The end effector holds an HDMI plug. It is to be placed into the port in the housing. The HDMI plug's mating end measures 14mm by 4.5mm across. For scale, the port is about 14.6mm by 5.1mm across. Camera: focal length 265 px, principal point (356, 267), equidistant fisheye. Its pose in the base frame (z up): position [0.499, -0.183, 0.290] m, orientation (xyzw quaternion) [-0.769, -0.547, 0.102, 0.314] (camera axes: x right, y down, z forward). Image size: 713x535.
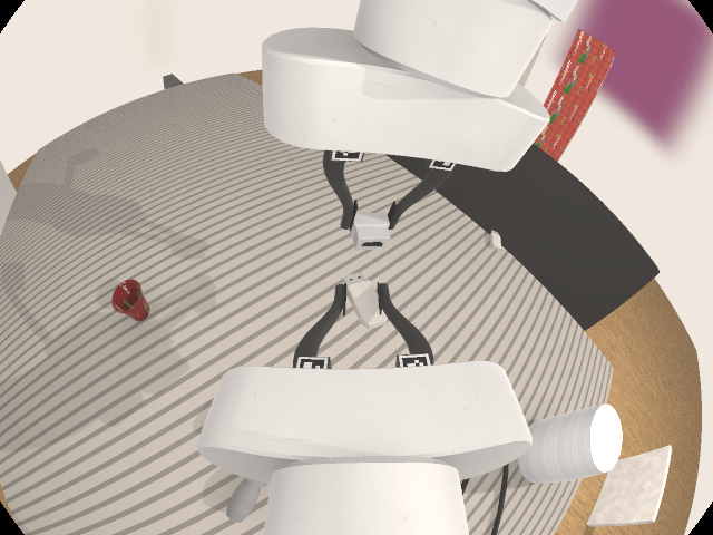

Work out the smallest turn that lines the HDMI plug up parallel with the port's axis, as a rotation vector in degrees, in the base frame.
[0, 7, -14]
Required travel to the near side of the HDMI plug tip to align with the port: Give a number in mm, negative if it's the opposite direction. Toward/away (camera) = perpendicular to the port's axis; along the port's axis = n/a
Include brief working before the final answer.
Tip at (352, 275), port at (372, 244)
Gap along the axis ≈ 13.2 mm
Pushed straight in, it lands at (350, 260)
Its miss has a component of 11.9 px to the far side
Scale that way ≈ 0.75 px/mm
Offset = 11.9 / 0.75 = 15.9 mm
So: 15.9
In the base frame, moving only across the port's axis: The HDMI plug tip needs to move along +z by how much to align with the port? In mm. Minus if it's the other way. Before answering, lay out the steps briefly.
Move right ≈ 18.1 mm, along [0.25, 0.92, 0.31]
Move to the far side ≈ -15.8 mm, along [-0.01, 0.32, -0.95]
z: 18.1 × 0.31 + -15.8 × -0.95 = 20.6 mm
So: 20.6
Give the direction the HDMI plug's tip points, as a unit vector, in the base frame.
[-1.00, -0.01, -0.04]
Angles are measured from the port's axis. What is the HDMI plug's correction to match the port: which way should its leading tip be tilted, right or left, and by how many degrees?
Right, 16 degrees
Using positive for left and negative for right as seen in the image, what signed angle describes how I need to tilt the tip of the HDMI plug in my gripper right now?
-16°
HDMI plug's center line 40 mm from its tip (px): (376, 322)
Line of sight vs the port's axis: 56°
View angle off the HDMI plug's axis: 60°
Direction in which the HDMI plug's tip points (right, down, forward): [-0.40, -0.75, 0.52]
